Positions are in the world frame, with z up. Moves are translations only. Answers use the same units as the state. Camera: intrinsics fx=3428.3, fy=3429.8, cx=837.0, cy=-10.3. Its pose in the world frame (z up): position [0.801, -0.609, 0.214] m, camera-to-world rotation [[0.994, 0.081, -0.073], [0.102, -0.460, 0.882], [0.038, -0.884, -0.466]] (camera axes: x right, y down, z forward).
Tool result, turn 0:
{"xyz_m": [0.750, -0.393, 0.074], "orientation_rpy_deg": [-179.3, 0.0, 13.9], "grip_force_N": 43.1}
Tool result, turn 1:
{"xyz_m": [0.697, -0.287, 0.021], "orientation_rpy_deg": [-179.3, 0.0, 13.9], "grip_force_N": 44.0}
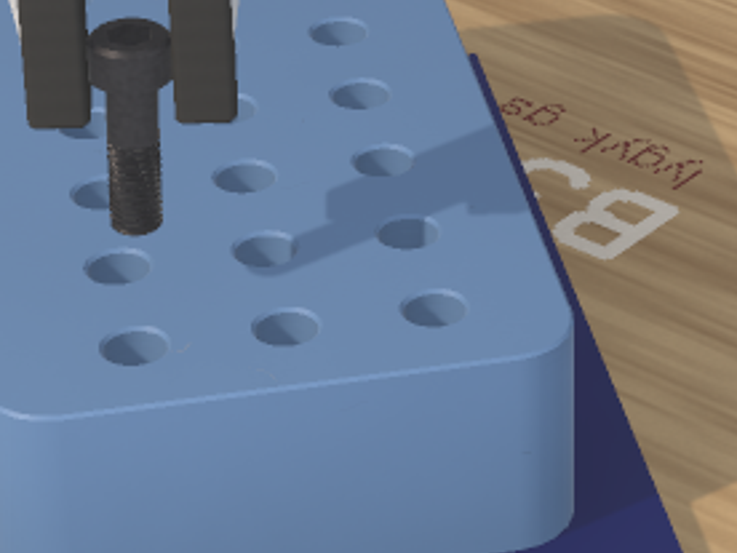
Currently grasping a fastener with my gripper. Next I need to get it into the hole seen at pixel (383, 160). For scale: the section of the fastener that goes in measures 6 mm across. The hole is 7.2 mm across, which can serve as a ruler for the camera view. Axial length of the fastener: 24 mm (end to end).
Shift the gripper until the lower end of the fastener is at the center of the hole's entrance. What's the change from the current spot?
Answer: [0.020, 0.038, -0.012]

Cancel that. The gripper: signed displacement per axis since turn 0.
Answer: [-0.053, 0.106, -0.053]
